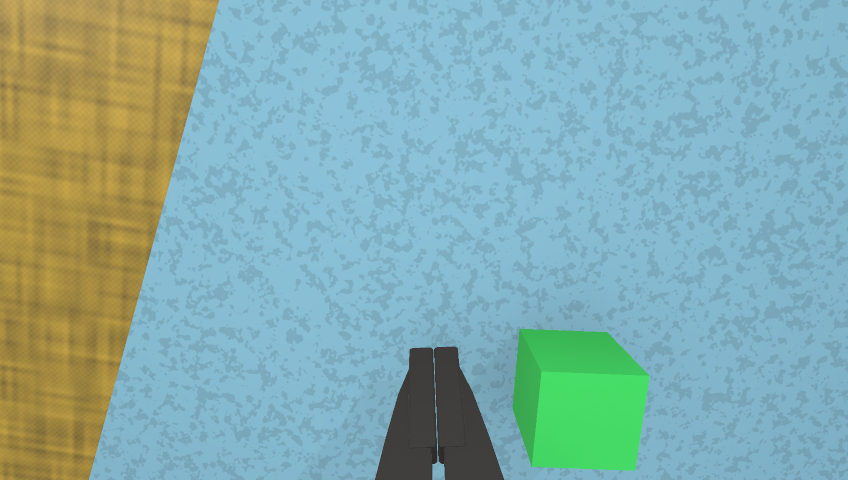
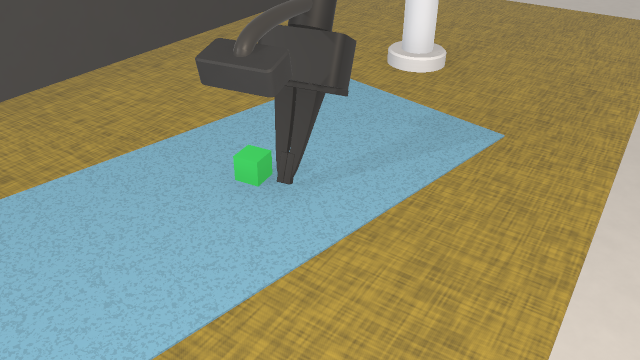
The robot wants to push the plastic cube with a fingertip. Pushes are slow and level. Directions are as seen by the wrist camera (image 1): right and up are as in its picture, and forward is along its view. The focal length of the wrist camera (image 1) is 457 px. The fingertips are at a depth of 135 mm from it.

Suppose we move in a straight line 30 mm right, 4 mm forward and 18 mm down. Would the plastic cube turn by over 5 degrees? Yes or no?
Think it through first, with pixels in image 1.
The push goes from (433, 356) to (531, 413).
In image 1, it goes mostly right.
The center of mass is at (572, 394). Projected to the push's height, it's at (567, 385).
The push's line passes below the center of mass.
Pushing right, below the center of mass, turns it counterclockwise.
Answer: Yes

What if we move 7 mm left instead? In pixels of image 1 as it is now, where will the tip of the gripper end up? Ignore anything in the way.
(411, 356)

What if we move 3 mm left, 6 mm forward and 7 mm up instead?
(423, 327)

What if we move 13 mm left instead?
(390, 356)
